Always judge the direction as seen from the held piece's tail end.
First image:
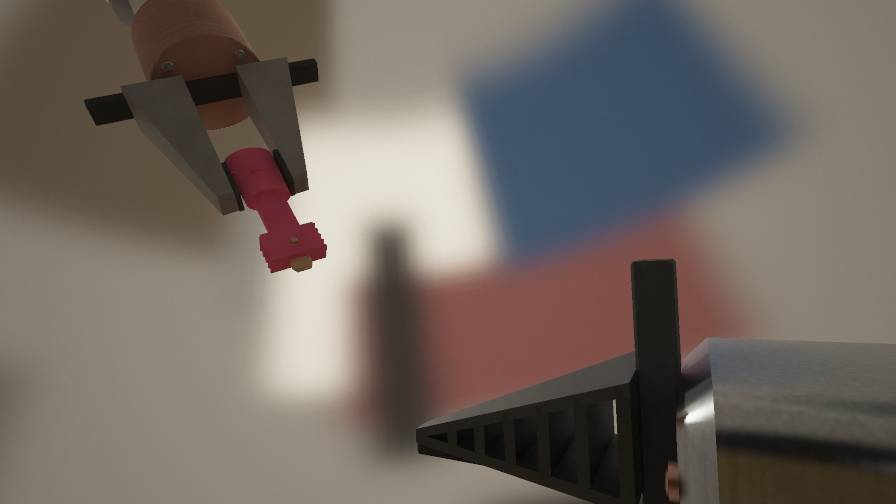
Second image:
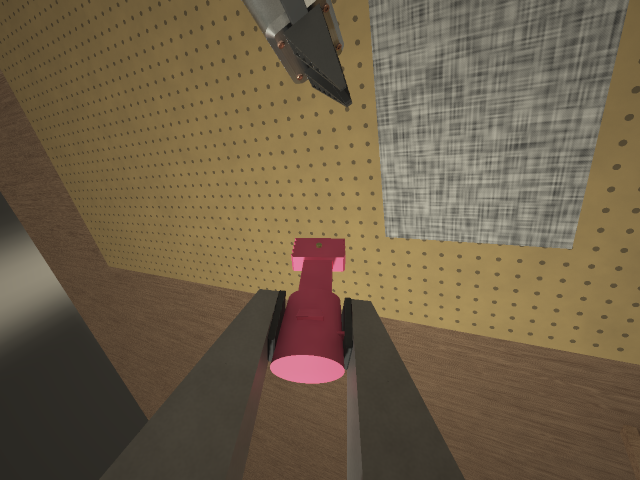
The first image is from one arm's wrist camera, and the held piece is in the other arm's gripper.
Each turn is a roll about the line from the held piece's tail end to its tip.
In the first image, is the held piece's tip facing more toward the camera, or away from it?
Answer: toward
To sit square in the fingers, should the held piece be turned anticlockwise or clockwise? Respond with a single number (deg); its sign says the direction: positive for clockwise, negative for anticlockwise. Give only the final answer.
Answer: +6.6
